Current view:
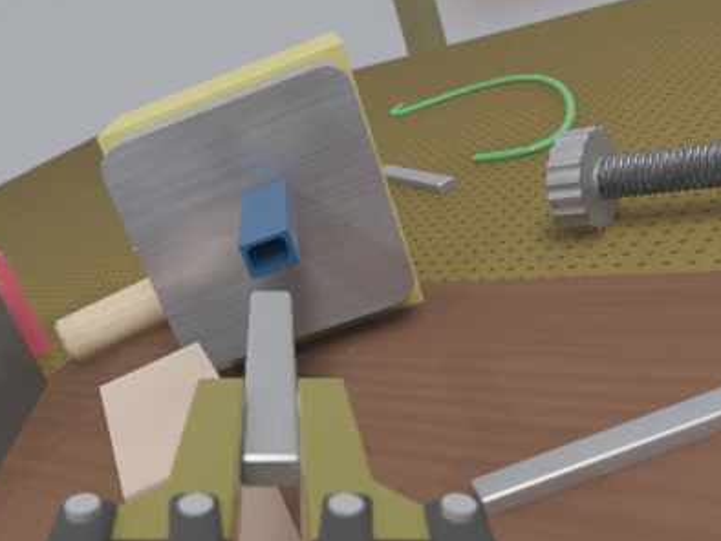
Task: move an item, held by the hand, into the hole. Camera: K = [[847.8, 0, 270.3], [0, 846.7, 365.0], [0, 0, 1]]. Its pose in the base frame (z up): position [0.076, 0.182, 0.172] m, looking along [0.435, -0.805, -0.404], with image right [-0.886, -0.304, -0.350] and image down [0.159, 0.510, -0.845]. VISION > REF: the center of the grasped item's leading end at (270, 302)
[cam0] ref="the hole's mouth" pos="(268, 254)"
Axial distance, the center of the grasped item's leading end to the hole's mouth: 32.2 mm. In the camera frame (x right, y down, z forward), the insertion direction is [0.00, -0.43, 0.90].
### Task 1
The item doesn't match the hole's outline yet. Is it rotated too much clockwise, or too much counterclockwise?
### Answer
It's rotated too much clockwise.
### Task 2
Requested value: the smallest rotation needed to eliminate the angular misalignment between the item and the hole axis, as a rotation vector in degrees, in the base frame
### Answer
[0, 0, 0]
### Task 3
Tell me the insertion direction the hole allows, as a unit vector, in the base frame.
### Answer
[0.32, -0.95, 0.00]
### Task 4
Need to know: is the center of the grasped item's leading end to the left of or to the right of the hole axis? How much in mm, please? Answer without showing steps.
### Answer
Right, 0.5 mm
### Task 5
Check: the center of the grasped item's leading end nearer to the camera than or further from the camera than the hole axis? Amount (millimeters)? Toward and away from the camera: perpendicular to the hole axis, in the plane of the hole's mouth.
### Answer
Further, 1.9 mm
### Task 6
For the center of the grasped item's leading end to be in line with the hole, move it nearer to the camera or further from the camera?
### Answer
Nearer
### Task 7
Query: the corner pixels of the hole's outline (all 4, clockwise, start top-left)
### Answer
(245, 248), (283, 235), (292, 259), (254, 272)
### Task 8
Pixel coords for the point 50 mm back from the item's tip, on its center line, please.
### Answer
(270, 397)
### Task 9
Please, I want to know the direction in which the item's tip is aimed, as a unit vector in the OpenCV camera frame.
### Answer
[0.00, -0.43, 0.90]
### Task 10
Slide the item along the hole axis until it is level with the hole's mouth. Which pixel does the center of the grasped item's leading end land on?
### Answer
(270, 260)
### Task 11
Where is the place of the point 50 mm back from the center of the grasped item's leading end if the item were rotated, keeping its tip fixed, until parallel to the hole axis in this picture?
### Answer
(270, 397)
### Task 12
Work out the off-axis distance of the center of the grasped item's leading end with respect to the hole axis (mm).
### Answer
2.0 mm
